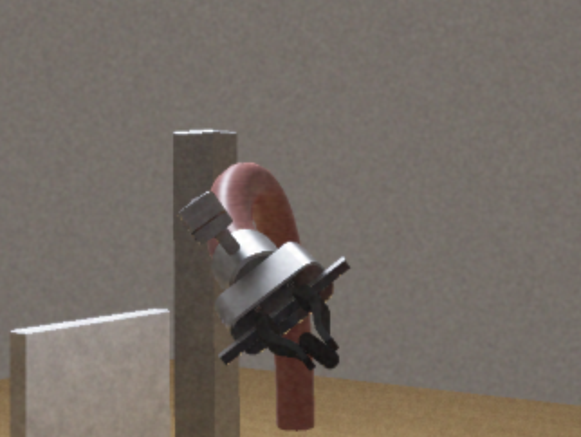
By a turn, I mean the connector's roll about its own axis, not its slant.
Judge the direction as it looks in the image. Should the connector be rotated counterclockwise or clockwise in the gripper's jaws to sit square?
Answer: clockwise

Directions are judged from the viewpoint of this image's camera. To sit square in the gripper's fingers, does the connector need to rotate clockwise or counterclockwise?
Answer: clockwise

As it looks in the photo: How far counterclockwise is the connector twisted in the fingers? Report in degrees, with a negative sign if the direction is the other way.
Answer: 15
